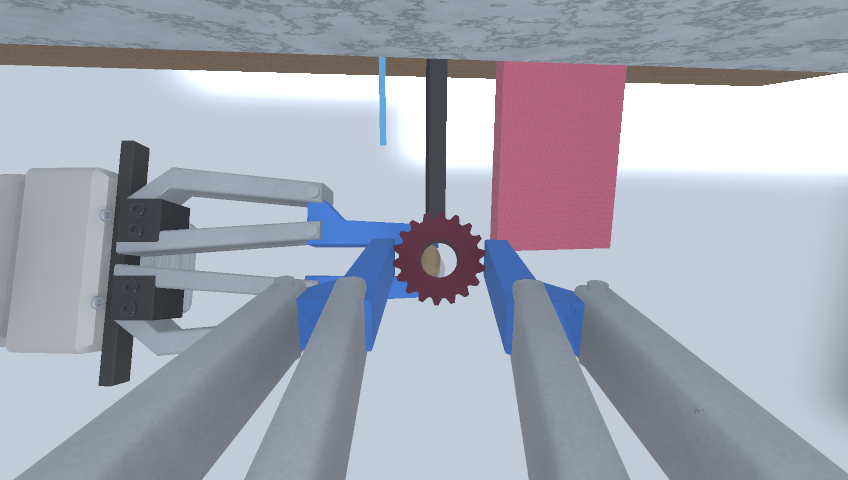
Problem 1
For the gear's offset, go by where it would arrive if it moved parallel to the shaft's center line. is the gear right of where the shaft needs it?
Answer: yes
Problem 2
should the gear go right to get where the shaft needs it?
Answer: no
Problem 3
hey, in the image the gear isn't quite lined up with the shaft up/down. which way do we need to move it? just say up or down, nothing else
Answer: up
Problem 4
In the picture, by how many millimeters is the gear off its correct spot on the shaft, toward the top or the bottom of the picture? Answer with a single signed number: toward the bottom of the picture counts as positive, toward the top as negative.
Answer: +1.0 mm
